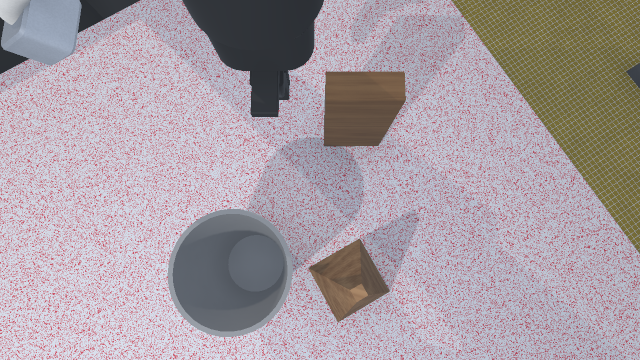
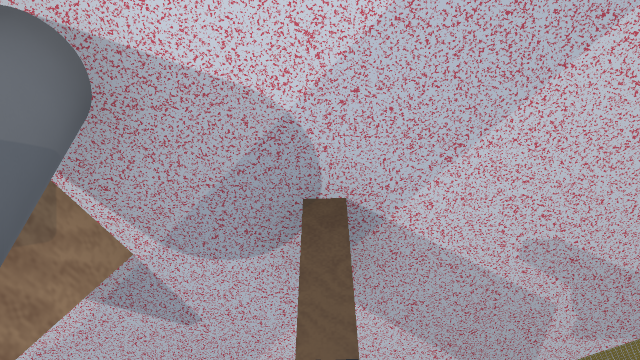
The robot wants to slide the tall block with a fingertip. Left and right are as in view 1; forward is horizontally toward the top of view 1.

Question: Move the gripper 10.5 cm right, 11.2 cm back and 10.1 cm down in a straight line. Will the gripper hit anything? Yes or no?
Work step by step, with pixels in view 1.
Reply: Path of the gripper's tip: [281, 89] to [400, 244]
Height above the table: 11.8 cm to 1.8 cm
After 13.6 cm, the body of the gripper hits the cup at [221, 215].
Answer: Yes
